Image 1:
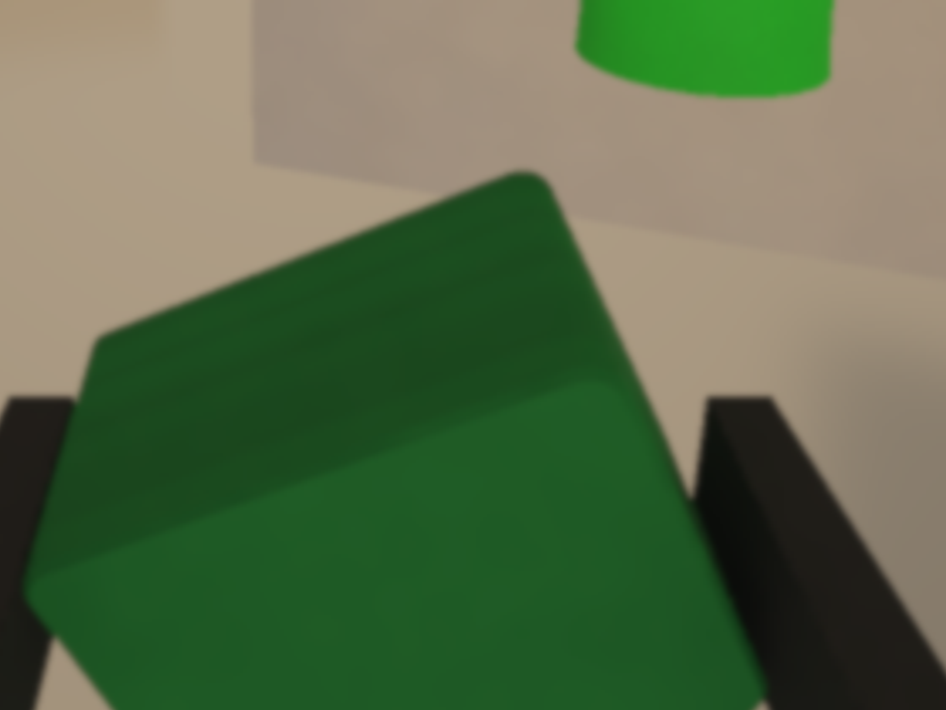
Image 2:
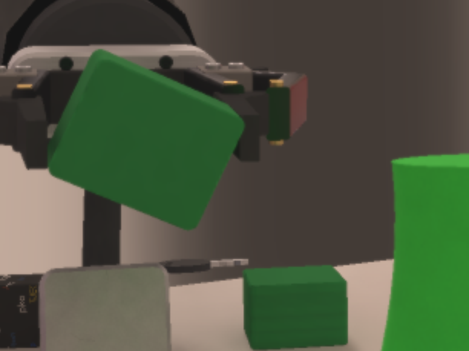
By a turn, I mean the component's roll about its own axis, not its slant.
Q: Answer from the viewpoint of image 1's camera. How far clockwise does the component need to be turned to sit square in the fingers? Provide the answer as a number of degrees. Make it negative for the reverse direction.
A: +25
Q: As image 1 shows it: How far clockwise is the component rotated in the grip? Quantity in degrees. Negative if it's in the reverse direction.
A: -25
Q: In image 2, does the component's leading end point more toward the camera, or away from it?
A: toward
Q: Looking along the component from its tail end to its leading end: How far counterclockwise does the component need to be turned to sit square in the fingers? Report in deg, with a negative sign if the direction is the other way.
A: -25
